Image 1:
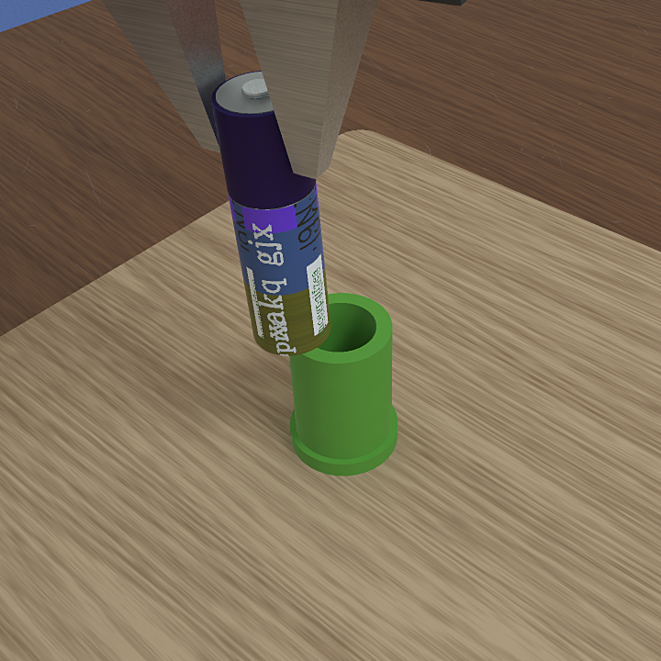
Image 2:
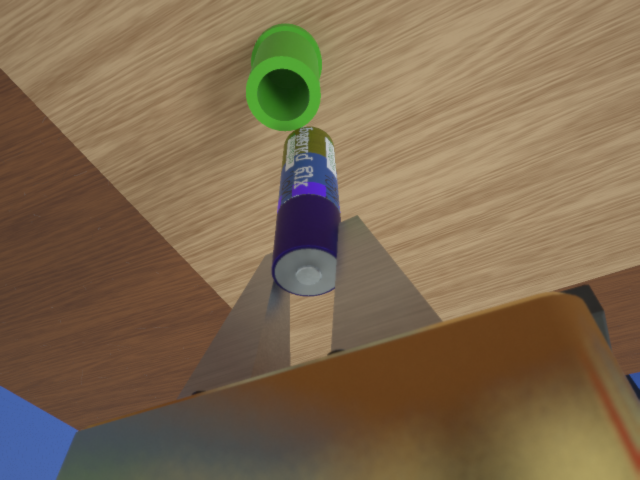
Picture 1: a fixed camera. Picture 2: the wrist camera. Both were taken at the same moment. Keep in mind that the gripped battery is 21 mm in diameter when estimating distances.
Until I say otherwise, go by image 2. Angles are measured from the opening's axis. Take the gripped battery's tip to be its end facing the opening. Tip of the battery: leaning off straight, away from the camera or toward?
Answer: Toward
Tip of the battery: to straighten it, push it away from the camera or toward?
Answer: Away
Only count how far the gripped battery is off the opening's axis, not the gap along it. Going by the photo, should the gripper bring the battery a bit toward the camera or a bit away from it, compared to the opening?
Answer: A bit toward the camera, 16.6 mm.
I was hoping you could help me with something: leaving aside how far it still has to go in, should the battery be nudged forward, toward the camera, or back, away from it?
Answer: forward
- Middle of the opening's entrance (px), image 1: [339, 326]
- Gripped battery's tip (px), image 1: [292, 329]
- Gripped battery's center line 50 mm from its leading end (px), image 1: [269, 170]
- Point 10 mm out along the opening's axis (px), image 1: [338, 300]
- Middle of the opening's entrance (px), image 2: [283, 96]
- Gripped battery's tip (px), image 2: [309, 149]
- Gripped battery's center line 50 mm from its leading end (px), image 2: [308, 227]
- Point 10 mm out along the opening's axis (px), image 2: [282, 105]
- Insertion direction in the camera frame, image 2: [-0.03, -0.64, 0.77]
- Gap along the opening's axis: 13.5 mm
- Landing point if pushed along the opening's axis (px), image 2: [308, 135]
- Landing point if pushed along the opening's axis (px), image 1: [295, 365]
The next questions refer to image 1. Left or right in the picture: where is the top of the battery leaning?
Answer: Left
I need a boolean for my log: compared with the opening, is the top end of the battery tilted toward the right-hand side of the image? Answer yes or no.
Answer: no
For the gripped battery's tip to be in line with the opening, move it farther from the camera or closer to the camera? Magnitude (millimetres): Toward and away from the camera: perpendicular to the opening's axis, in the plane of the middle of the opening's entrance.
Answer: Farther, 15.1 mm
